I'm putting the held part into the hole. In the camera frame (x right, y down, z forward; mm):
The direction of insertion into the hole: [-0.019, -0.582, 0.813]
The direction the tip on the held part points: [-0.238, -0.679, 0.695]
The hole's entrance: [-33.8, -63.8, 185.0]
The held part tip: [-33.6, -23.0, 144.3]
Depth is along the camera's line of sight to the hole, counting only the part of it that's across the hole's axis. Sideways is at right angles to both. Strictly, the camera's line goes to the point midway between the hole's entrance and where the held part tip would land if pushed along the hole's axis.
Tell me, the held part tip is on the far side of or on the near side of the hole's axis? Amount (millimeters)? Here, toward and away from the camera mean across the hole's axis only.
Far side, 8.8 mm
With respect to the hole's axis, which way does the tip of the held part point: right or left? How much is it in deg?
Left, 15 degrees
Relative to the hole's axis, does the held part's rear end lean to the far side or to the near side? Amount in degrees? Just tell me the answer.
Far side, 2 degrees
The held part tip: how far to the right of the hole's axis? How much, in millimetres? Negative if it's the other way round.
3.5
